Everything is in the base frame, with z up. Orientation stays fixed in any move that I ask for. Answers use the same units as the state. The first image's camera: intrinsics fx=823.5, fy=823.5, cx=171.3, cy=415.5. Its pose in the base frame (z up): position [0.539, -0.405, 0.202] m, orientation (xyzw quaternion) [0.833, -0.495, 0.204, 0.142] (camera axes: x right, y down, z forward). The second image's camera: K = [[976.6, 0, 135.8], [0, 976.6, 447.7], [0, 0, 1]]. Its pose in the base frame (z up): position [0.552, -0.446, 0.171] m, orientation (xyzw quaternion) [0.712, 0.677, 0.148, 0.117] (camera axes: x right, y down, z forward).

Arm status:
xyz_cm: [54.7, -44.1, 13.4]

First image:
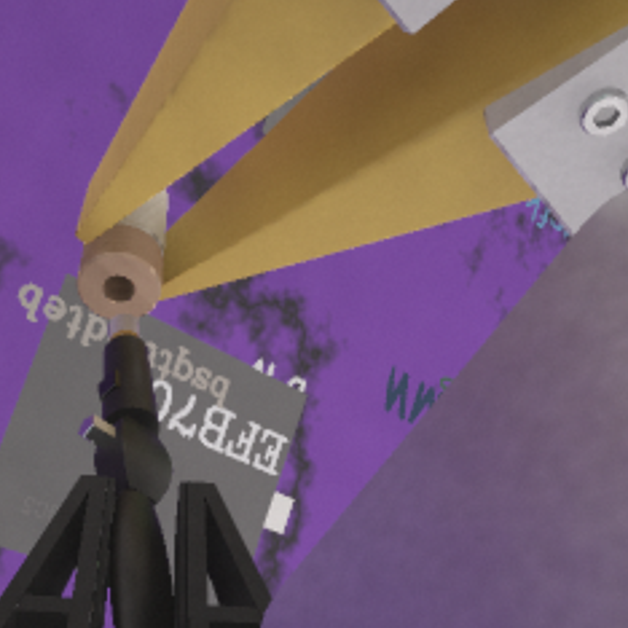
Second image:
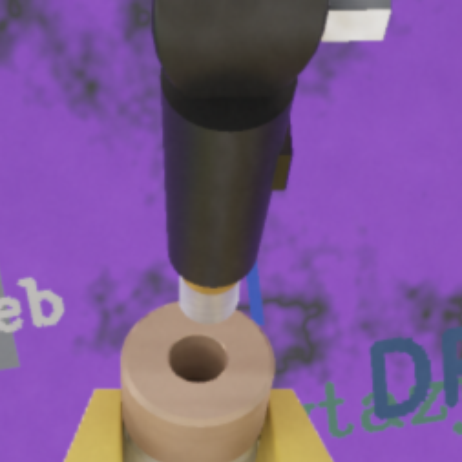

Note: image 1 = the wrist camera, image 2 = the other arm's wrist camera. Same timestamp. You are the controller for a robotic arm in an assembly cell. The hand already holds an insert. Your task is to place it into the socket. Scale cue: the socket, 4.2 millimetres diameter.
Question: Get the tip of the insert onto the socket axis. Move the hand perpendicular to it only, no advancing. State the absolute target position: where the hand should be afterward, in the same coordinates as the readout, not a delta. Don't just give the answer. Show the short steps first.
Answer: Now at [54.7, -44.1, 13.4]
Move by [-0.1, 0.0, -0.2]
x: 54.7 - 0.1 = 54.6
y: -44.1 + 0.0 = -44.1
z: 13.4 - 0.2 = 13.2
Final answer: [54.6, -44.1, 13.2]
